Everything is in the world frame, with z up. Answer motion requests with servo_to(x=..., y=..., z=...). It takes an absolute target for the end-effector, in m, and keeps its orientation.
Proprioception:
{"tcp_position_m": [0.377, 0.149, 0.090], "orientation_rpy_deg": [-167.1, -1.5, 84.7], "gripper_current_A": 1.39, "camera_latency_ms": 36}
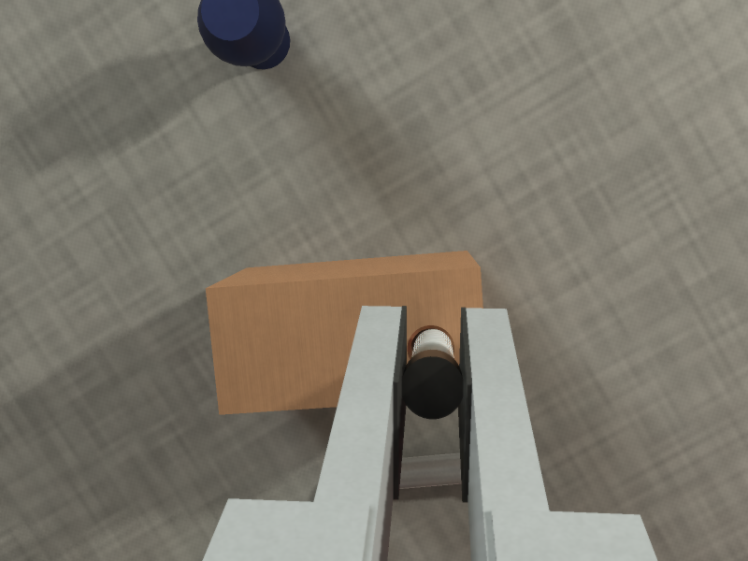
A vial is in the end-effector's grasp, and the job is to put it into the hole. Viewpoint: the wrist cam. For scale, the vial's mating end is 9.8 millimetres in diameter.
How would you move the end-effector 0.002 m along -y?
servo_to(x=0.377, y=0.147, z=0.090)
